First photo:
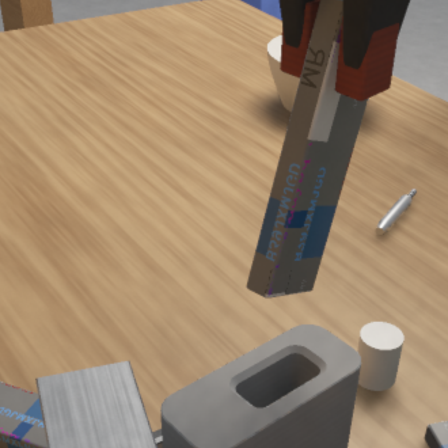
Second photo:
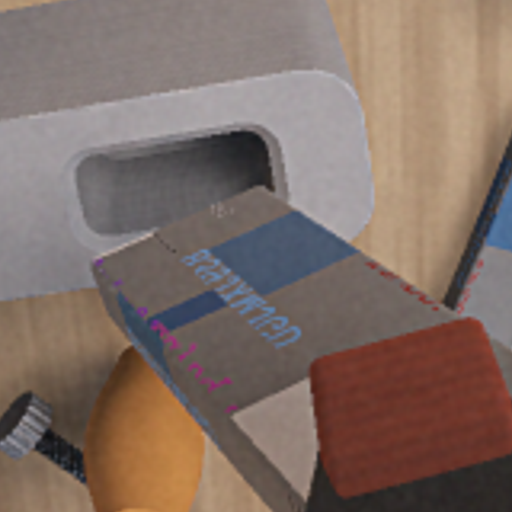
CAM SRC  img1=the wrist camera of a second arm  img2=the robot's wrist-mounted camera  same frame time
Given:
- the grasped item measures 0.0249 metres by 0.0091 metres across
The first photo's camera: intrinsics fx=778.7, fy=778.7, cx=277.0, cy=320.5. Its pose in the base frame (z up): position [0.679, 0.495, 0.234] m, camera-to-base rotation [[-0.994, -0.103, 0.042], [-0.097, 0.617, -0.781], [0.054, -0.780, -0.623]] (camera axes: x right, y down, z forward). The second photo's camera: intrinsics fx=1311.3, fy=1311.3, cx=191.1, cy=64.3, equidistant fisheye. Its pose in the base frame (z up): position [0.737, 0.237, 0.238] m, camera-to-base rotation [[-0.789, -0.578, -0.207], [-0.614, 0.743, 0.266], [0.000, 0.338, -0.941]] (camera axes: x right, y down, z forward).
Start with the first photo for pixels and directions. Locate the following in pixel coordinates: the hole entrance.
[279, 374]

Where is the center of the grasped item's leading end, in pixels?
[279, 289]

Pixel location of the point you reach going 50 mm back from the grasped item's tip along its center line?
[323, 130]

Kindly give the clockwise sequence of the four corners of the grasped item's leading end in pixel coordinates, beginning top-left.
[246, 288], [292, 281], [311, 291], [266, 298]

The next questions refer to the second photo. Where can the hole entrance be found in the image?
[174, 189]

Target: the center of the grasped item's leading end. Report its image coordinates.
[187, 251]

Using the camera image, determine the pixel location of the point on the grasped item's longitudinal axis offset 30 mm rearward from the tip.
[280, 335]

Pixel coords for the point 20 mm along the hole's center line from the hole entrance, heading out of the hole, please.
[173, 252]

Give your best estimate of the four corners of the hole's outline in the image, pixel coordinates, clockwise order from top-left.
[68, 164], [264, 131], [279, 214], [88, 245]

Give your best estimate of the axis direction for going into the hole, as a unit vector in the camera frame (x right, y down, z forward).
[0.00, -0.34, 0.94]

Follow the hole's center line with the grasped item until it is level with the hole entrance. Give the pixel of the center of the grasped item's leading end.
[187, 155]

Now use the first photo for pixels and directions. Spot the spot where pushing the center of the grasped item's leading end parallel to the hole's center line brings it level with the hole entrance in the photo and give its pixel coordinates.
[274, 363]

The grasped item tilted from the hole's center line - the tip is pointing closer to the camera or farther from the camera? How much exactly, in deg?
Closer, 19 deg

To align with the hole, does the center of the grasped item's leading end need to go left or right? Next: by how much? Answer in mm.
Right, 1.7 mm

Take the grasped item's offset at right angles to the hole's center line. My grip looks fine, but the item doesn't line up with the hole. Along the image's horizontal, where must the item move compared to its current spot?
To the right of it.

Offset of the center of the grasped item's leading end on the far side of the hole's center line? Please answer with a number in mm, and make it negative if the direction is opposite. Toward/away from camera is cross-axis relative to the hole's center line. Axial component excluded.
+5.8

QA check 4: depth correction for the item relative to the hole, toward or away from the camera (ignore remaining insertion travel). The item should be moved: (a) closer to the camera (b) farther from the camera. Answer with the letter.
a

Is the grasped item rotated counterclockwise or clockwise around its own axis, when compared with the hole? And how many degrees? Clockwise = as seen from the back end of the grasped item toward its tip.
Counterclockwise, 6 deg

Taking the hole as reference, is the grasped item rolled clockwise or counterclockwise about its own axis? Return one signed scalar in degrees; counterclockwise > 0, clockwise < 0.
+6

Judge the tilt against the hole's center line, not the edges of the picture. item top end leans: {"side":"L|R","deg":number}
{"side":"R","deg":11}

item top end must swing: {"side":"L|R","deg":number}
{"side":"L","deg":11}

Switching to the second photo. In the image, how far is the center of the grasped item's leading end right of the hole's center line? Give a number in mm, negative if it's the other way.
+1.8

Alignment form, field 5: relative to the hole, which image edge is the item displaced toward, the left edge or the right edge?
Right edge
